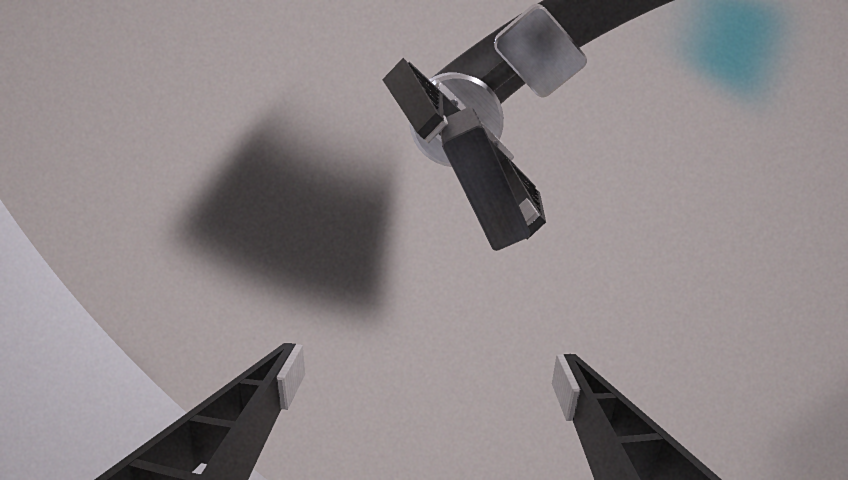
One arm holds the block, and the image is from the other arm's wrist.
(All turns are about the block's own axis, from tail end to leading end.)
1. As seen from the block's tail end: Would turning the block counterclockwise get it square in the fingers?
no

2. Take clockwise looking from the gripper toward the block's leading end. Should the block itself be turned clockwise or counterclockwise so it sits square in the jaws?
clockwise

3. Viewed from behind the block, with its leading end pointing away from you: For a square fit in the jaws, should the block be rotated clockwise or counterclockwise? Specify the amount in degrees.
19.9° clockwise

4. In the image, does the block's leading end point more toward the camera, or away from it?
toward
